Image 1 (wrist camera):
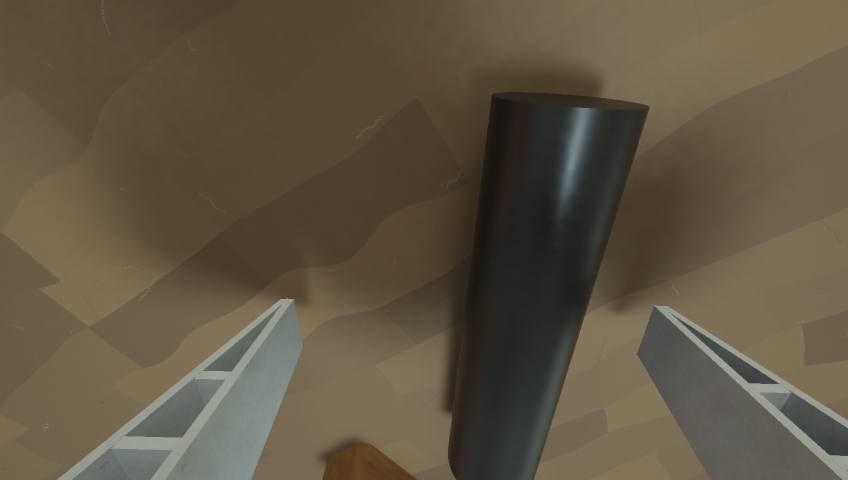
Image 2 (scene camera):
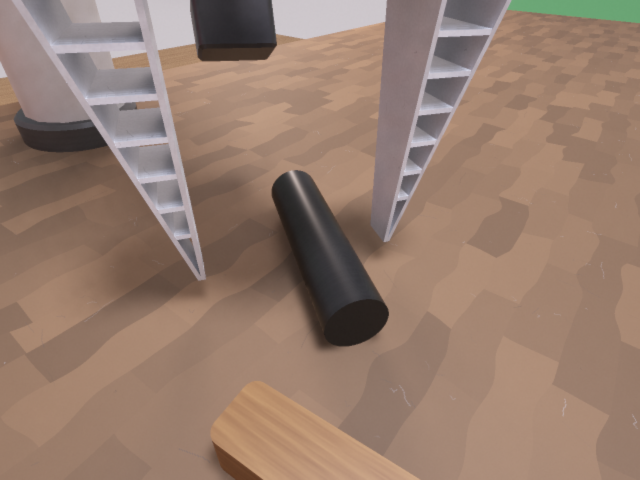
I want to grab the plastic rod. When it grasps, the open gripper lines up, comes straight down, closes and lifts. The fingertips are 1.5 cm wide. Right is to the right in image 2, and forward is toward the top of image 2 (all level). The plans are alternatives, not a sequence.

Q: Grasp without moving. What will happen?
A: It's held firmly, and lifts cleanly.

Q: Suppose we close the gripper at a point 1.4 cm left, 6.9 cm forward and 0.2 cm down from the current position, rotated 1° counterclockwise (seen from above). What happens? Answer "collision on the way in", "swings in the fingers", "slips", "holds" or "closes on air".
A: closes on air

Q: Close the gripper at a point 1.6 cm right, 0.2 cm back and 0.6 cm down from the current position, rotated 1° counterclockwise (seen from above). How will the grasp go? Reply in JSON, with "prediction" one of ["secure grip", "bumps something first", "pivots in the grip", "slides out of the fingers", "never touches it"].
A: {"prediction": "secure grip"}

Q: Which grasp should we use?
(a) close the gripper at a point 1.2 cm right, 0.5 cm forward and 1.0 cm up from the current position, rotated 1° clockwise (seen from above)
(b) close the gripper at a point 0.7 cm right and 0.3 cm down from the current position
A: (b)

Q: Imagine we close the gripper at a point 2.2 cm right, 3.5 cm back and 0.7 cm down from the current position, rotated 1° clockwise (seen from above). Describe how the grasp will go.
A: It's held firmly, and lifts cleanly.

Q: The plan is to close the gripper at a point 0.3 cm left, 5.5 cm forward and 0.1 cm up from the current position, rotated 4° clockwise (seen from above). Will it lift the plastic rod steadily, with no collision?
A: Yes

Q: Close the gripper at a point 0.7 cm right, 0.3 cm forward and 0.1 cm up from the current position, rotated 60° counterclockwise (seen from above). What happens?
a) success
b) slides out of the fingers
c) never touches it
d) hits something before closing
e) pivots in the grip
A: d

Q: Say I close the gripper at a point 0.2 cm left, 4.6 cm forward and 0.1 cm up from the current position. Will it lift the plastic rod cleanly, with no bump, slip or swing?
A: Yes
